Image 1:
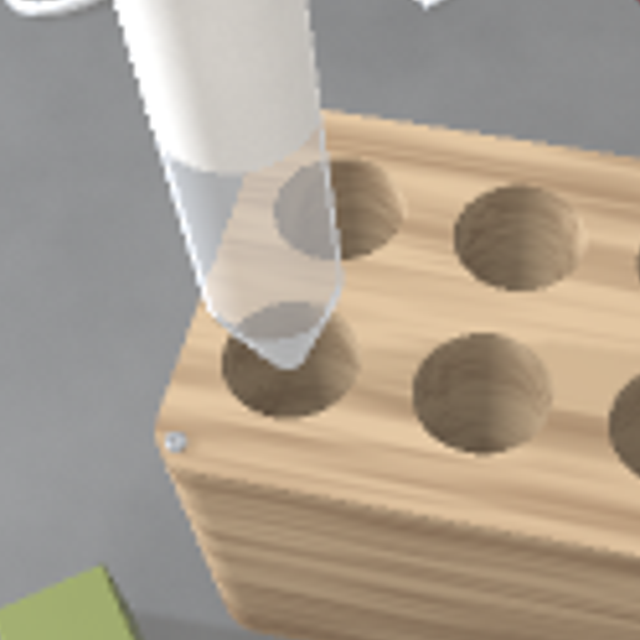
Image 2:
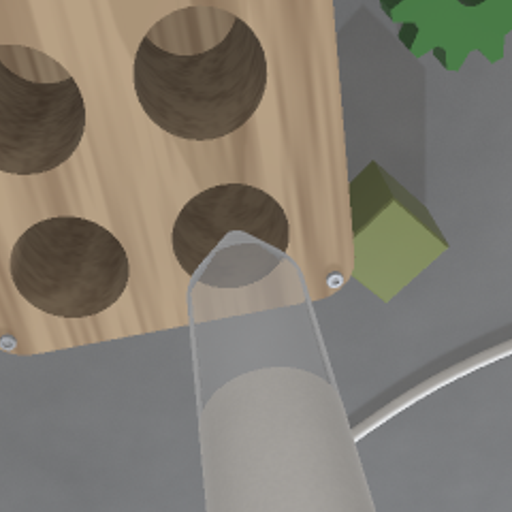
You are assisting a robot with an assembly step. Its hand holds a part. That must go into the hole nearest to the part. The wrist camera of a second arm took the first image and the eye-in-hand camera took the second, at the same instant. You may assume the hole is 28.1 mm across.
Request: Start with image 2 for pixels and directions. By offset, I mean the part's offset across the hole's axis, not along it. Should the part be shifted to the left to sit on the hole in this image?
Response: Yes
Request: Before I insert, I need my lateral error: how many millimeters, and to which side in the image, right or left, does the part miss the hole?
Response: 1.0 mm, right
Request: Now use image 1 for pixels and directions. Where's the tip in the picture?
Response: (288, 355)
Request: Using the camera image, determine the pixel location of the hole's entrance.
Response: (291, 358)
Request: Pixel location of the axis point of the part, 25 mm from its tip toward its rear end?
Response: (271, 275)
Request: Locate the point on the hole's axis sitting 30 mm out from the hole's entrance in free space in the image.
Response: (271, 261)
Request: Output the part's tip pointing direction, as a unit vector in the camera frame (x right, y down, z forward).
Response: [0.02, 0.44, 0.90]
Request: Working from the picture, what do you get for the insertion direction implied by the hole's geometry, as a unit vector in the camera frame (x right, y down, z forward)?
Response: [0.02, 0.44, 0.90]
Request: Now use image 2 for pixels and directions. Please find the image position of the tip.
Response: (236, 242)
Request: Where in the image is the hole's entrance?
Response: (231, 238)
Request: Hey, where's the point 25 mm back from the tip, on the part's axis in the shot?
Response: (247, 300)
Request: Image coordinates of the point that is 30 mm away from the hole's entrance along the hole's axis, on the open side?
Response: (244, 308)
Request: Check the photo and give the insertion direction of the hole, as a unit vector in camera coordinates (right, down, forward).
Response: [-0.09, -0.61, 0.79]
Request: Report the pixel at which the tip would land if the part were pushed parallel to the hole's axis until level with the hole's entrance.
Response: (235, 237)
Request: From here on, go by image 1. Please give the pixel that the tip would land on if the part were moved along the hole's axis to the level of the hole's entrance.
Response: (289, 362)
